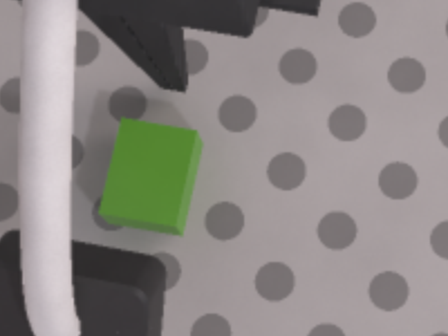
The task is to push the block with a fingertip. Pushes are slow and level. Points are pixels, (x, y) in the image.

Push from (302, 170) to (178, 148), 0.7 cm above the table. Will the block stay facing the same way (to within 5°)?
No

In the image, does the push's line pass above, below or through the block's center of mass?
Above it

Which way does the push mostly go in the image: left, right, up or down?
left
